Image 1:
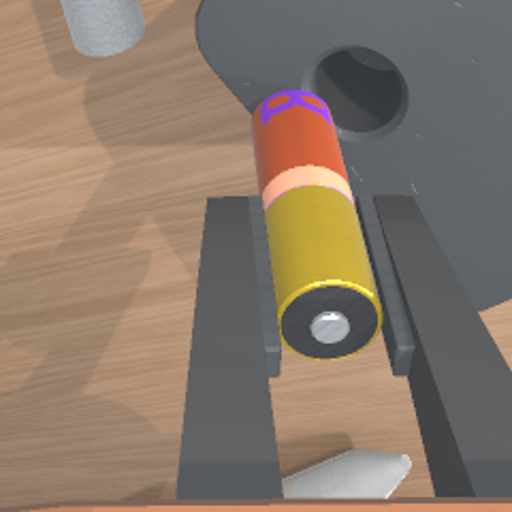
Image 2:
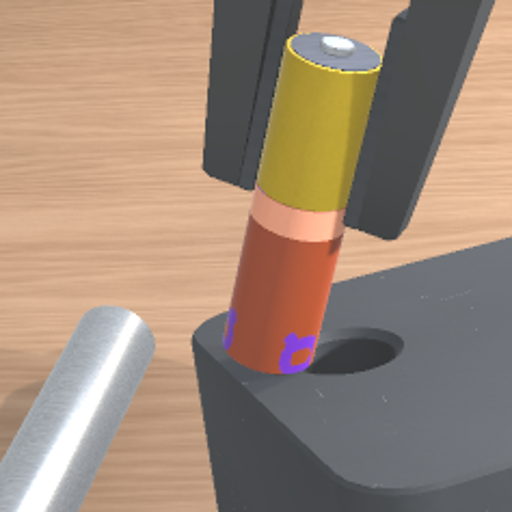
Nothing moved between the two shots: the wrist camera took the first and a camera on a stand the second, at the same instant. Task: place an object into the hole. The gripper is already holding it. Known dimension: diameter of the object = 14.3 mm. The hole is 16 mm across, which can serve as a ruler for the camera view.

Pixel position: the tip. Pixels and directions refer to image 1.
(291, 123)
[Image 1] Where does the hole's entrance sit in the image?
(353, 95)
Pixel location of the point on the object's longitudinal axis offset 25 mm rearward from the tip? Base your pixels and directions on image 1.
(307, 209)
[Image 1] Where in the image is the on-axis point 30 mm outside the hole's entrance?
(312, 186)
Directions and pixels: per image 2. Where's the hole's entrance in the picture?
(344, 350)
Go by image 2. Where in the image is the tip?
(267, 350)
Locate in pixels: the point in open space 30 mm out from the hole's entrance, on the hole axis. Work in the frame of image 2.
(321, 166)
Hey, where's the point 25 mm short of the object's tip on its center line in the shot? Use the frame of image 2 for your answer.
(300, 208)
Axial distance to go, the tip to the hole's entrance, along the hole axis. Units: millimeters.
2 mm
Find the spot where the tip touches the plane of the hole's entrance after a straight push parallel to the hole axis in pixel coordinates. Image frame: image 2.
(269, 364)
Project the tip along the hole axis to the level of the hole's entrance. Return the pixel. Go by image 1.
(294, 117)
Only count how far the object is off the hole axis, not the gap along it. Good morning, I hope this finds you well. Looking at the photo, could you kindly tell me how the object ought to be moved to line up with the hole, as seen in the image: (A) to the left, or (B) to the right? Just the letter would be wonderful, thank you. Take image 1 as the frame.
B
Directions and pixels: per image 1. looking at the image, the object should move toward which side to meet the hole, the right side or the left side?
the right side
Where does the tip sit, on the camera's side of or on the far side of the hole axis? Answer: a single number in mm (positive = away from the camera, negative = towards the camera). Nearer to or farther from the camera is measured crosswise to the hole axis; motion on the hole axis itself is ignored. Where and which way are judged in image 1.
+9
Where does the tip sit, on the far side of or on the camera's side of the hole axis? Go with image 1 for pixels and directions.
Far side
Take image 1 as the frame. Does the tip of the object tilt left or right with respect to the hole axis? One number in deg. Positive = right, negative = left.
-20.1
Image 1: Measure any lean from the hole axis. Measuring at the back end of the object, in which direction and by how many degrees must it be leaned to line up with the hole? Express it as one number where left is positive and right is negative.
+20.1°
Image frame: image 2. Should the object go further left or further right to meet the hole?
right
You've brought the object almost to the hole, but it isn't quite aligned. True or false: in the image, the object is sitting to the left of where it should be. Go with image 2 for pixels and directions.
True
